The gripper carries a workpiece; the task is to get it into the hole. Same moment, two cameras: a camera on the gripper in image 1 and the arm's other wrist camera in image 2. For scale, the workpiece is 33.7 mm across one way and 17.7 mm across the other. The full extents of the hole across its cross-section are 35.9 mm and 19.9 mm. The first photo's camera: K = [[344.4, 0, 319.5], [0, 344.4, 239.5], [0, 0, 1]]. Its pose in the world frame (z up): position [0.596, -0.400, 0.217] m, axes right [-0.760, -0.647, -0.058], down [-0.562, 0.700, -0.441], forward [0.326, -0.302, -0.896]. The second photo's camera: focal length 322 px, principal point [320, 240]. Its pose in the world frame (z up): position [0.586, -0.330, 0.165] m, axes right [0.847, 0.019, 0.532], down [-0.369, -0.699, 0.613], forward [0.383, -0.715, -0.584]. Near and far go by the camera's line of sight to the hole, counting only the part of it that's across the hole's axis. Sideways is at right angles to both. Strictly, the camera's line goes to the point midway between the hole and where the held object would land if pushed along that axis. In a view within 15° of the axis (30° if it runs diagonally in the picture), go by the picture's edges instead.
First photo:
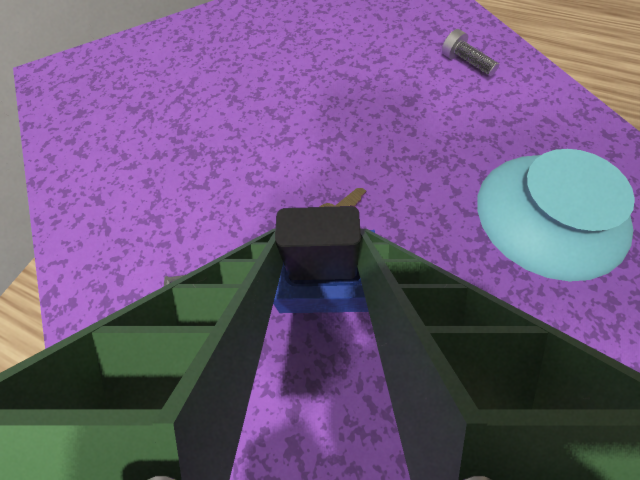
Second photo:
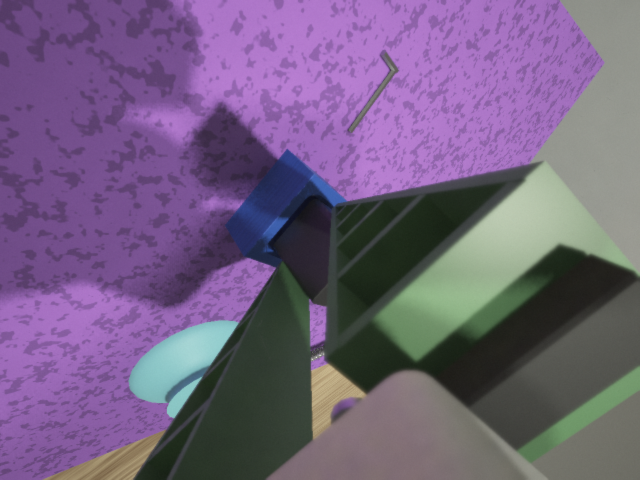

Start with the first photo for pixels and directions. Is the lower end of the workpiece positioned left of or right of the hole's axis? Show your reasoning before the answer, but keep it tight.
Leading end at [322, 263], hole at [324, 263]
Gap along the axis ≈ 0.2 mm
Pushed straight in, it lands at [322, 263]
Its miss has a component of 2.1 px left
Scale that way ≈ 2.01 px/mm
Offset = 2.1 / 2.01 = 1.0 mm
=> left
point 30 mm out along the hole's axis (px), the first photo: [321, 235]
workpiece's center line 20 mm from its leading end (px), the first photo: [320, 245]
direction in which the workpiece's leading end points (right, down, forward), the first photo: [0.06, 0.44, 0.90]
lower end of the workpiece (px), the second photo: [302, 227]
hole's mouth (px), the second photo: [300, 229]
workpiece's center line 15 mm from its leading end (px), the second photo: [317, 246]
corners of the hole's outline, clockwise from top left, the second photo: [312, 195], [333, 210], [290, 259], [266, 249]
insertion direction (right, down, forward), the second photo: [-0.53, -0.61, 0.58]
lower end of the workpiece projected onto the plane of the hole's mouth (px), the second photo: [302, 227]
